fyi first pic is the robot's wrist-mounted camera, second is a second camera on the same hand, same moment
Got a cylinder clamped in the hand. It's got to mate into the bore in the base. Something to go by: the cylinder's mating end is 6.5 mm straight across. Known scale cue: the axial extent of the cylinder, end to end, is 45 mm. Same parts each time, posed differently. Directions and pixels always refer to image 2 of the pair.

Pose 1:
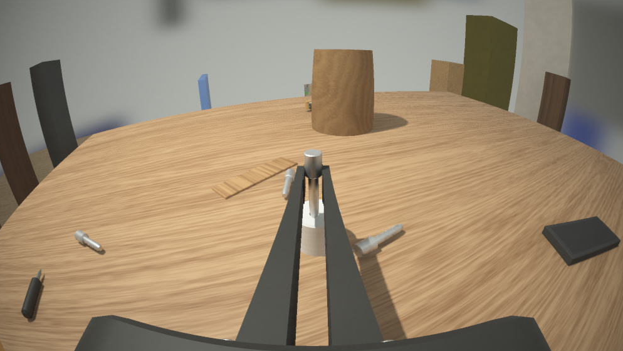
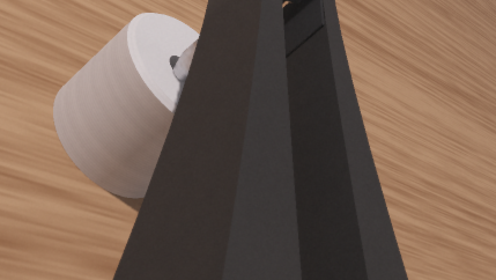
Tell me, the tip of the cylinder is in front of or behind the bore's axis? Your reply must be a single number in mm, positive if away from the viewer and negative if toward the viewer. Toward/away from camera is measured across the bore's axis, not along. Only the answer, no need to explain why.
-3
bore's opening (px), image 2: (181, 68)
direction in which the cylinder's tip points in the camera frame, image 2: [-0.70, 0.63, 0.33]

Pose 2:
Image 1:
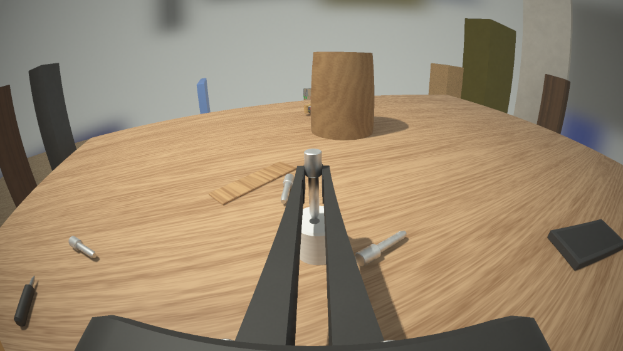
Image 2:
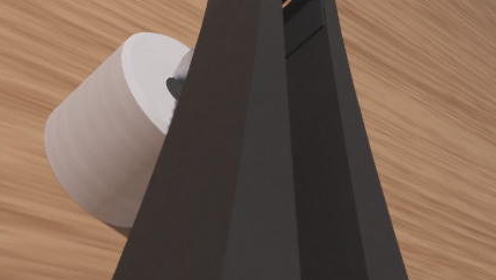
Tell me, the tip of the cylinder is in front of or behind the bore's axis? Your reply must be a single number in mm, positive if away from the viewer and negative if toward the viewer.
4
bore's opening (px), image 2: (178, 90)
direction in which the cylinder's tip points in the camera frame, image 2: [-0.70, 0.67, 0.27]

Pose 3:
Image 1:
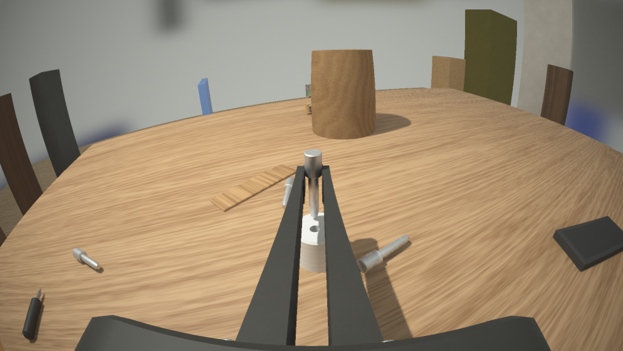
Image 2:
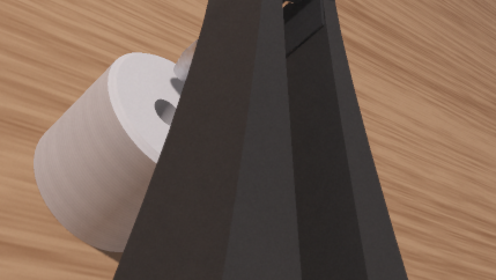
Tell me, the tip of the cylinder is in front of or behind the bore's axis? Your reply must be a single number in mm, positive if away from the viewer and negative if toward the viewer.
10
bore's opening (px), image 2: (167, 112)
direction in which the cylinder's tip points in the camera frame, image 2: [-0.70, 0.63, 0.33]

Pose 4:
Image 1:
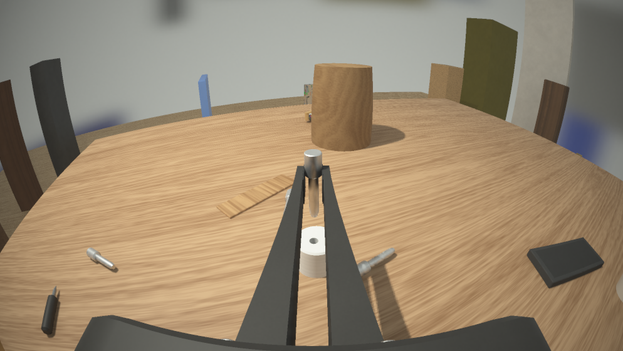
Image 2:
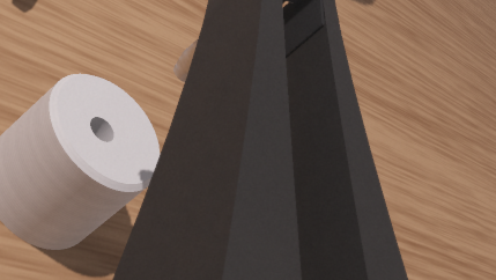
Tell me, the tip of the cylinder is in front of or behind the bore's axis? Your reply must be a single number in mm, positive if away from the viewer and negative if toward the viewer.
-5
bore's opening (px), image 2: (102, 129)
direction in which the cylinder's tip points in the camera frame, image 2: [-0.70, 0.63, 0.33]

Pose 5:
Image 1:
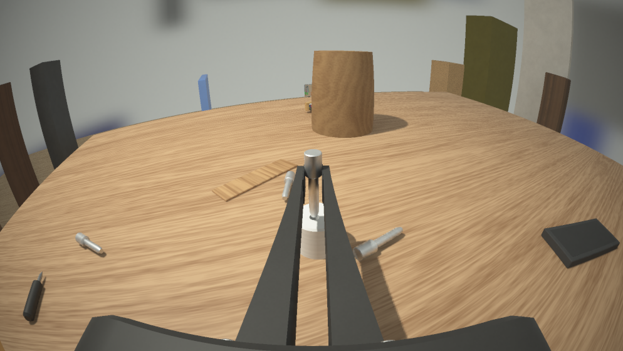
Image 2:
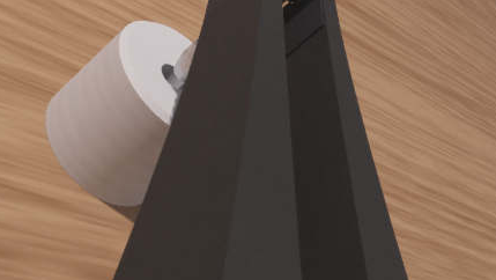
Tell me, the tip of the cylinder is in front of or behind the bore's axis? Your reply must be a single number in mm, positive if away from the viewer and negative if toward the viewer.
-2
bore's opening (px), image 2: (173, 76)
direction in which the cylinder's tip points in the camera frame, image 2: [-0.70, 0.63, 0.33]
